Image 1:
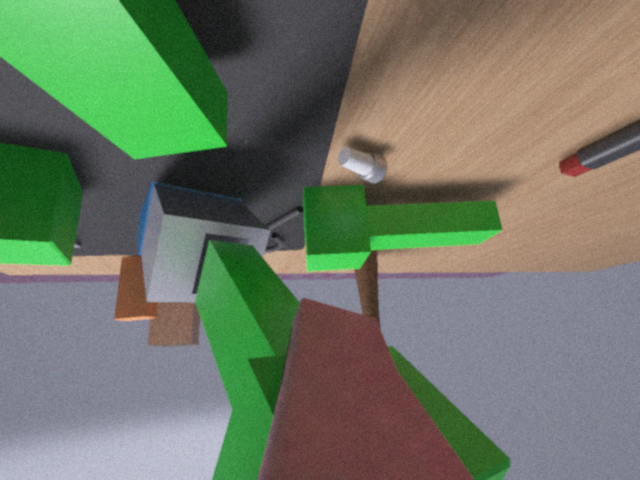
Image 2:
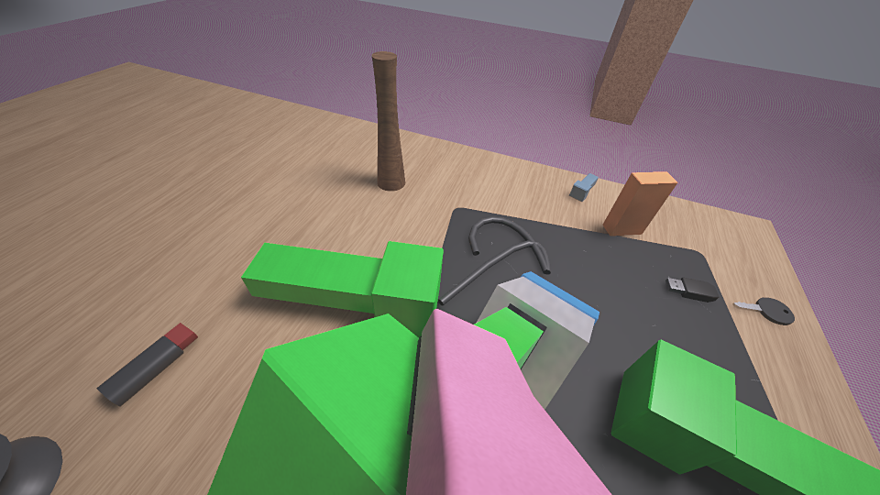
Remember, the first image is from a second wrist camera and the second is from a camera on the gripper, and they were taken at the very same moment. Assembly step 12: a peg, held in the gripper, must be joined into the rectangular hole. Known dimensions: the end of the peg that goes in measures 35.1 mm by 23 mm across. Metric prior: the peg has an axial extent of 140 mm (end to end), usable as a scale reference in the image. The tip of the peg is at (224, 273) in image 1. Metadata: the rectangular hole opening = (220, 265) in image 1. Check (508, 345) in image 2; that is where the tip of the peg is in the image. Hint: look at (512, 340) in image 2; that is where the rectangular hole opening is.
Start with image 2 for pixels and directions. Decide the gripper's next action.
It's lined up and straight, so guide it straight in.
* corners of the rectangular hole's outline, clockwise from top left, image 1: (205, 233), (249, 238), (234, 295), (191, 293)
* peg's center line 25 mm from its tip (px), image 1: (237, 296)
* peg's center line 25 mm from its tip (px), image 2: (494, 358)
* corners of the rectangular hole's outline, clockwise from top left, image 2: (509, 303), (547, 327), (515, 378), (480, 353)
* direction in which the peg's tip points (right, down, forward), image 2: [0.46, 0.00, 0.89]
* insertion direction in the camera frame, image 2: [0.46, 0.00, 0.89]
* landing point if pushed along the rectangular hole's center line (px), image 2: (512, 341)
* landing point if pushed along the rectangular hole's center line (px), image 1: (220, 265)
